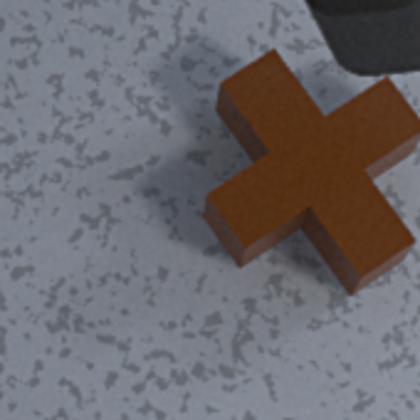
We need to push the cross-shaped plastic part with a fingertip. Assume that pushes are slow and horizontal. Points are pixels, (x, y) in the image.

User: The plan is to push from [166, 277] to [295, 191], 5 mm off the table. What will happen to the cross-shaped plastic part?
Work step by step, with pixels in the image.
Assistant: In the image, it goes mostly right.
The center of mass is at [312, 173]. Projected to the push's height, it's at [309, 181].
The push's line passes through the center of mass.
Pushing right, through the center of mass, slides it with almost no turn.
Answer: It slides along with almost no turn.
